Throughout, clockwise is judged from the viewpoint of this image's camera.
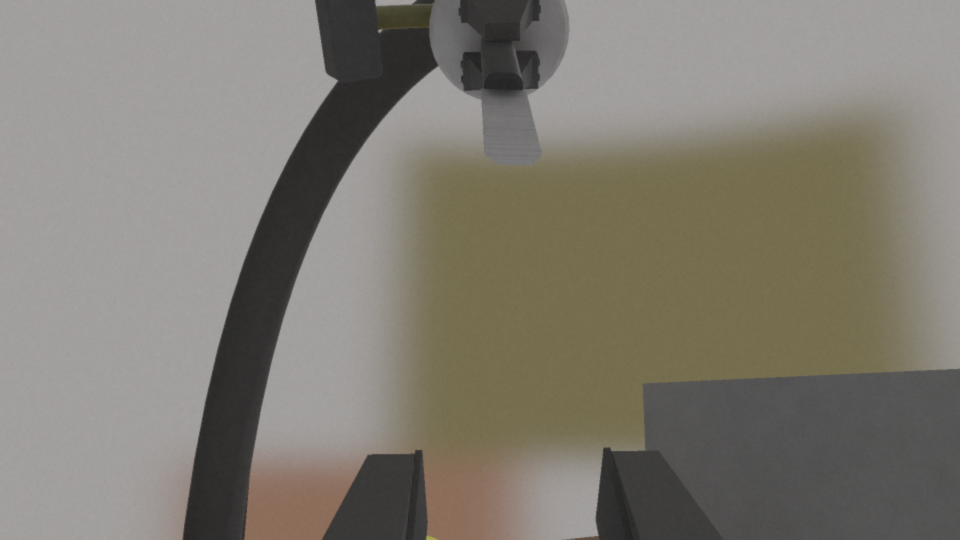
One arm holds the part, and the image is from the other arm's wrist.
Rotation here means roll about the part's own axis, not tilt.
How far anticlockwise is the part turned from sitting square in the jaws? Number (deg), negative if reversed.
-4
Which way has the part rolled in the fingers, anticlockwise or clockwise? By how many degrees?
Clockwise, 4°
